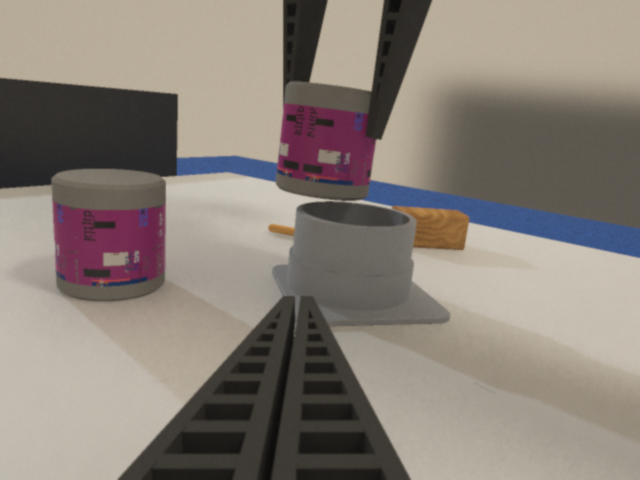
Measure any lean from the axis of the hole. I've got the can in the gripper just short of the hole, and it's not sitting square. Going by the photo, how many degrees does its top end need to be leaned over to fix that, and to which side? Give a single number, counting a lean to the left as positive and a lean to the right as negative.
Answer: 2°
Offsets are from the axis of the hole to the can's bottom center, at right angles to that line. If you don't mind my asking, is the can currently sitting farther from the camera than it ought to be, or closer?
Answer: farther
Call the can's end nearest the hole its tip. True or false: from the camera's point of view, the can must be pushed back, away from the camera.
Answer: False
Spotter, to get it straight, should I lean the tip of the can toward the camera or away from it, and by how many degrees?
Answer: Away from the camera, 2°
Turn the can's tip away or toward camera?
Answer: away
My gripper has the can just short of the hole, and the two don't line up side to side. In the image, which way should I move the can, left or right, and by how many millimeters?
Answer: Right, 21 mm
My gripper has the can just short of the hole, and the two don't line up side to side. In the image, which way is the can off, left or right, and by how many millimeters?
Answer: Left, 21 mm
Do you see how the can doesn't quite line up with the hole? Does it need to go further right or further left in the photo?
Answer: It needs to go further right.
